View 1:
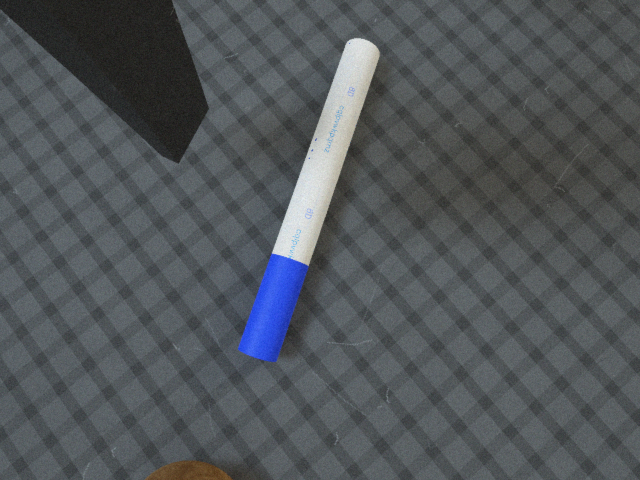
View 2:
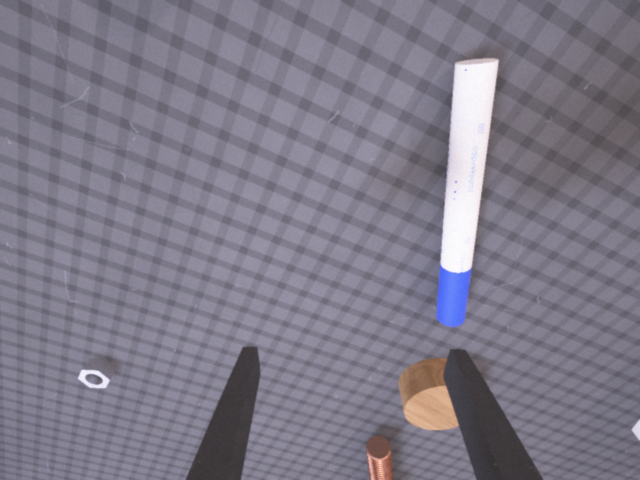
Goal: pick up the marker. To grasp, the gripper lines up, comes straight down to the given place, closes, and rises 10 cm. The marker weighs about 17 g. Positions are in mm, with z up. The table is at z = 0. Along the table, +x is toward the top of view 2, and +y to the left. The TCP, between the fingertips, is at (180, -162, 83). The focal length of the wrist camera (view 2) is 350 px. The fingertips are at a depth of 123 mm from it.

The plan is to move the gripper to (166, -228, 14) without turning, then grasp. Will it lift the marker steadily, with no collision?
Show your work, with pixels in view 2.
Open fingertips: (404, 273) and (527, 275)
Their height above the table: 14 mm
Way in: clear.
The fingers overlap it by 2 mm from their tips.
They meet a corner or a slope.
That's too steep for friction to hold.
Answer: No.
